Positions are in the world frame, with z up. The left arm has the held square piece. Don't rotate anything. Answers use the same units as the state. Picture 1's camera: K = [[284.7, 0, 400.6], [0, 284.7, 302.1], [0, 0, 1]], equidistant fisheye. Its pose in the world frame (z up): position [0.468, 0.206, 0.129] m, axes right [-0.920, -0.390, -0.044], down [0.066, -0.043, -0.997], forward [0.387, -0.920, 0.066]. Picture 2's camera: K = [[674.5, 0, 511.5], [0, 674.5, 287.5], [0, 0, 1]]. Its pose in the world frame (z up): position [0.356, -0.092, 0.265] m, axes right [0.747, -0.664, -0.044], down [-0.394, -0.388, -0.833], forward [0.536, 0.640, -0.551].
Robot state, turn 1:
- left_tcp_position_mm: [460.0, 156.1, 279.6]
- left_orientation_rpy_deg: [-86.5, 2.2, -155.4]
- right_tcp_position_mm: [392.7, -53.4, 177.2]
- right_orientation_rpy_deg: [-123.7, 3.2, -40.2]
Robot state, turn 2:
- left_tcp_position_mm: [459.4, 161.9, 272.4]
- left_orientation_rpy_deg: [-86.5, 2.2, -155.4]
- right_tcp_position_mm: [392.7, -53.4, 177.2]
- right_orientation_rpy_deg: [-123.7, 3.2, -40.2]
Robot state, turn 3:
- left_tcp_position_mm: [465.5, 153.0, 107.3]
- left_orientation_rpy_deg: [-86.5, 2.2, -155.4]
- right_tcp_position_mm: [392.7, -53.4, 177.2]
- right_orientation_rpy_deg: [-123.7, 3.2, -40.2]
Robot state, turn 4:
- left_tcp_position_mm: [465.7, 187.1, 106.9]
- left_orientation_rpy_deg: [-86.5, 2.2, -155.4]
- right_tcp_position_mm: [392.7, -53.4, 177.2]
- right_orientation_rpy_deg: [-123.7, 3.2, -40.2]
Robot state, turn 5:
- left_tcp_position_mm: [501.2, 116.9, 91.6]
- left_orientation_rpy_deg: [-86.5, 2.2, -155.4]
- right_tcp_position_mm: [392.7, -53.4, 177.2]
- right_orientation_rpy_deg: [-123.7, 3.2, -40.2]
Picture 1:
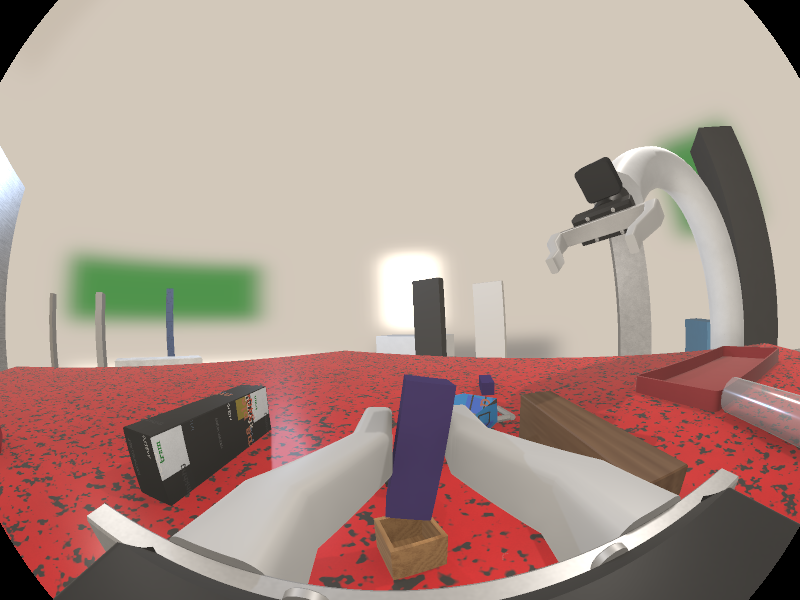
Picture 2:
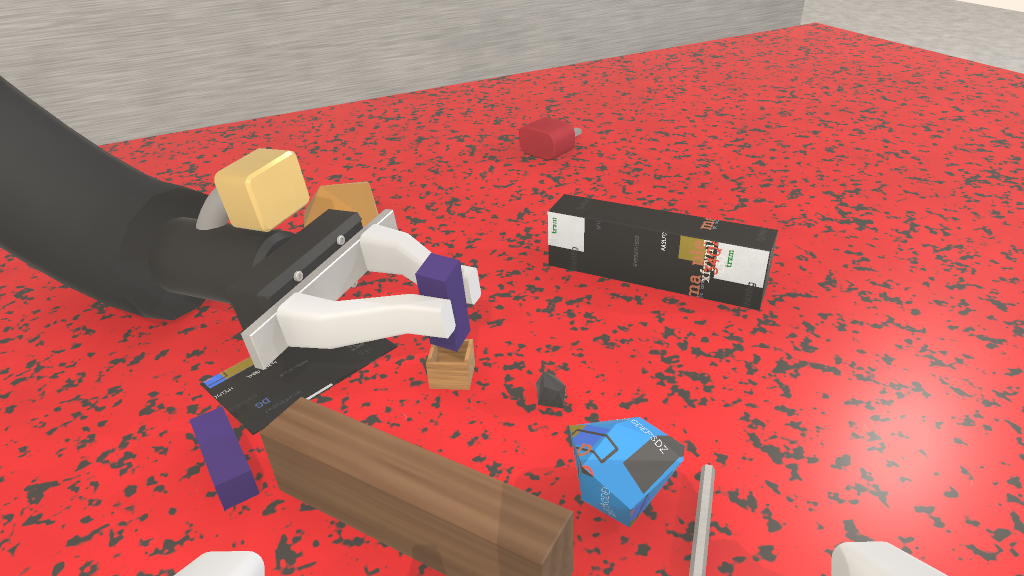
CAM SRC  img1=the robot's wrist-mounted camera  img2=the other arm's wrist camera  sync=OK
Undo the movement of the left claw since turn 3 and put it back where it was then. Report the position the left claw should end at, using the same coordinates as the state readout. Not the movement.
[465.5, 153.0, 107.3]

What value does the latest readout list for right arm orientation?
[-123.7, 3.2, -40.2]

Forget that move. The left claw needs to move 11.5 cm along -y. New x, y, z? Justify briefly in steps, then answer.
Now at [501.2, 116.9, 91.6]
Move by [0.0, -115.0, 0.0]
x: 501.2 + 0.0 = 501.2
y: 116.9 - 115.0 = 1.9
z: 91.6 + 0.0 = 91.6
So: [501.2, 1.9, 91.6]
